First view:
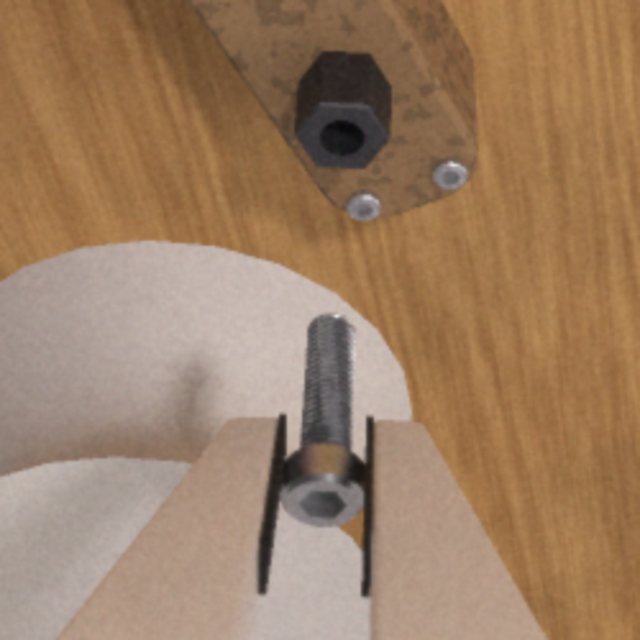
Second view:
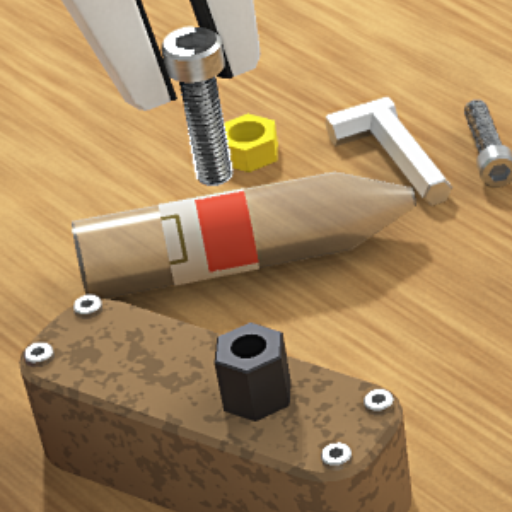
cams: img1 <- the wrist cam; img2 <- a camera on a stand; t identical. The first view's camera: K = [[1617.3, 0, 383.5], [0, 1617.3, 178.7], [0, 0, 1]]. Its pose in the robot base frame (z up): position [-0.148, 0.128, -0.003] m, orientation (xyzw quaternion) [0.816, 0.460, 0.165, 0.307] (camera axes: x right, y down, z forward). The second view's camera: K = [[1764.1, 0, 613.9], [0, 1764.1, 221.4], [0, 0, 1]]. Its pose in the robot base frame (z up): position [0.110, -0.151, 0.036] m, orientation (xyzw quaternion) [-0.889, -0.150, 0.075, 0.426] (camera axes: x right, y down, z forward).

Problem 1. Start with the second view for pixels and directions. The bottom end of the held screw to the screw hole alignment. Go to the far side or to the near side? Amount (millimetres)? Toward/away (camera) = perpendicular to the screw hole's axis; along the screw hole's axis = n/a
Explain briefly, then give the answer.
The second view: tip at (215, 176), screw hole at (248, 346)
The first view: tip at (331, 329), screw hole at (342, 138)
Let g be the gap along the axis, d the offset away from the second view's camera, and s the offset to the right in the second view
s ≈ -0.4 mm
In the second view it looks 28.7 mm out along the axis: 0.75 g + 0.66 d = 28.7
In the first view it looks 23.3 mm out along the axis: 0.64 g - 0.73 d + 0.26 s = 23.3
Solving: g = 37.5 mm, d = 0.8 mm
Answer: Near side, 0.8 mm

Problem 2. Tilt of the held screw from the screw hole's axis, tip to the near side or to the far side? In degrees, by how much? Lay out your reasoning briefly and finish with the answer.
If it were straight, the held screw would be seen about 54° from end-on
It's seen about 54° from end-on
Its tail end leans 54 - 54 = 0°
Answer: 0°

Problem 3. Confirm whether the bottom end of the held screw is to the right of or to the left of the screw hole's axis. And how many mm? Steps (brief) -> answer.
Tip at (215, 176), screw hole at (248, 346)
Gap along the axis ≈ 37.7 mm
Pushed straight in, it lands at (246, 343)
Its miss has a component of 2.1 px left
Scale that way ≈ 5.72 px/mm
Offset = 2.1 / 5.72 = 0.4 mm
Answer: Left, 0.4 mm

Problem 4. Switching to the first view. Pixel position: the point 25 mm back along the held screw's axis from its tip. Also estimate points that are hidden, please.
(323, 493)

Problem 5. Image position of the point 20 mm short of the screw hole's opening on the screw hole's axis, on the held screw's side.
(337, 235)

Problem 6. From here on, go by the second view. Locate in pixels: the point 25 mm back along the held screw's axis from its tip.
(191, 49)

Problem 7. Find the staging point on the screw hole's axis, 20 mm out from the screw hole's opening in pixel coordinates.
(232, 260)

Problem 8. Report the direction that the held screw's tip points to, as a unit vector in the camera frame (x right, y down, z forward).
[0.00, 0.78, 0.63]

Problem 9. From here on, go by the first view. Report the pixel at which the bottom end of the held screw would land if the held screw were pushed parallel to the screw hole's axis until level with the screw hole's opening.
(341, 133)
